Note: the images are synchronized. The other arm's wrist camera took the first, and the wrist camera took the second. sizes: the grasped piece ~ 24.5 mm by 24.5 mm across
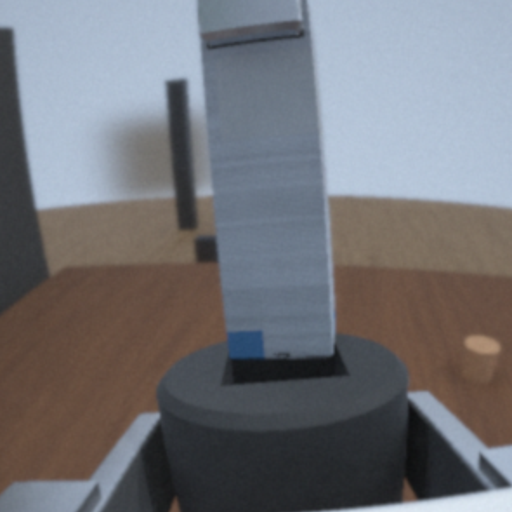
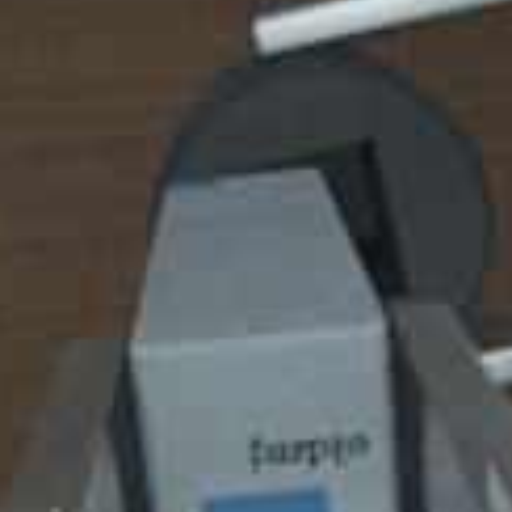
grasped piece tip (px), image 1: [286, 344]
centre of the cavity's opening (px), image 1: [283, 360]
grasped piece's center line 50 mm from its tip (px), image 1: [271, 147]
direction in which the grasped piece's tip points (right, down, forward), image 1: [0.08, 0.94, 0.35]
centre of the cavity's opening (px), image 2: [312, 238]
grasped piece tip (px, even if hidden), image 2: [249, 247]
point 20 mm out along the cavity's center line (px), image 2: [322, 269]
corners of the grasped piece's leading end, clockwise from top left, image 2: [173, 186], [311, 173], [322, 306], [189, 319]
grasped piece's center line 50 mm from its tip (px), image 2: [259, 344]
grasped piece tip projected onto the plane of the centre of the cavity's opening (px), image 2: [249, 246]
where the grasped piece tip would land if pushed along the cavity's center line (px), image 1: [286, 346]

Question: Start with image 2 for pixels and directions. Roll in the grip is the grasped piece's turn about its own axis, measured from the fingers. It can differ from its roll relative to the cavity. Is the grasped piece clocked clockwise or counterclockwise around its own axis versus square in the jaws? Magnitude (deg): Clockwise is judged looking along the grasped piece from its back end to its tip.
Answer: 0 deg

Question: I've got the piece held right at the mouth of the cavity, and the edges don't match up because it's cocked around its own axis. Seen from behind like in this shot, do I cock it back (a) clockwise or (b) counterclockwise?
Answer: b

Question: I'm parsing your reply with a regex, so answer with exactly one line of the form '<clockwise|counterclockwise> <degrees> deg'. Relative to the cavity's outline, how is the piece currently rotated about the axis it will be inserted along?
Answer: clockwise 9 deg

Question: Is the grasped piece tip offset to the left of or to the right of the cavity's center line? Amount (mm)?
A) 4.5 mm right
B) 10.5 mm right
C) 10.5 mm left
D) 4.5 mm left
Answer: C

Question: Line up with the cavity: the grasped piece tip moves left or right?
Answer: right

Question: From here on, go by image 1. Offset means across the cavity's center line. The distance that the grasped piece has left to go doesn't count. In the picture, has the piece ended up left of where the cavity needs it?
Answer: No

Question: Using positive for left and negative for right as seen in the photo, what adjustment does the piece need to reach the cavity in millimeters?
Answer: +1.2 mm
